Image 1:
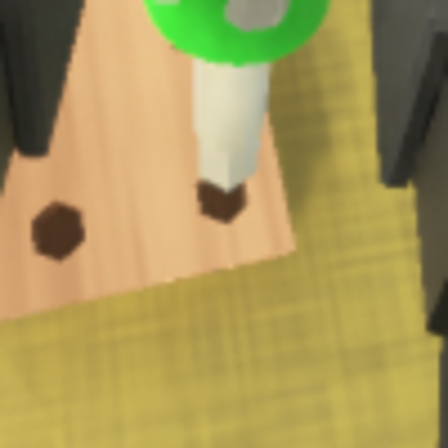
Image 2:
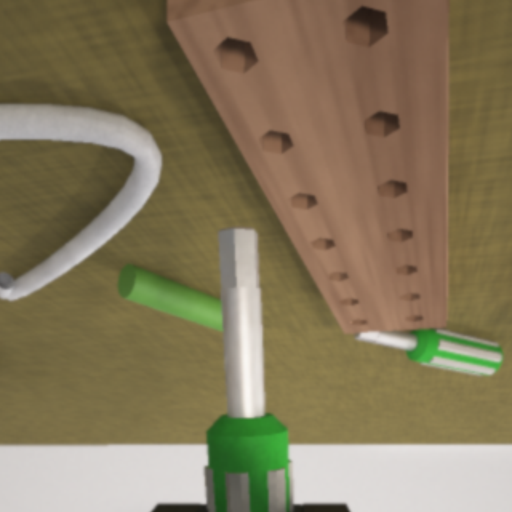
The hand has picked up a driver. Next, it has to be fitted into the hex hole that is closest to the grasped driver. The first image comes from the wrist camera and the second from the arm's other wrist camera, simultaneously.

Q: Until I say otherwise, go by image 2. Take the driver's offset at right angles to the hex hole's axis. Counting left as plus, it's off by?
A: -1 mm
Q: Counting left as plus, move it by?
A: 1 mm
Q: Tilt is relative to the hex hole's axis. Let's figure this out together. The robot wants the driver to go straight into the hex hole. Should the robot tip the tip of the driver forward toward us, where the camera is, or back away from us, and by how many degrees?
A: Back away from us, 16 degrees.
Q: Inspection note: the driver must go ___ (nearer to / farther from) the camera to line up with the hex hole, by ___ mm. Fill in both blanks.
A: Nearer to, 1 mm
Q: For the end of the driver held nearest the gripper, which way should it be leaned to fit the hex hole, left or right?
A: left
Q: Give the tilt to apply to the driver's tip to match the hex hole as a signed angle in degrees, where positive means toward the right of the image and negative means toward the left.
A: +4°
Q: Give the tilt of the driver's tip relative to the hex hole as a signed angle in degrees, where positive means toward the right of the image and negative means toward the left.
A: -4°
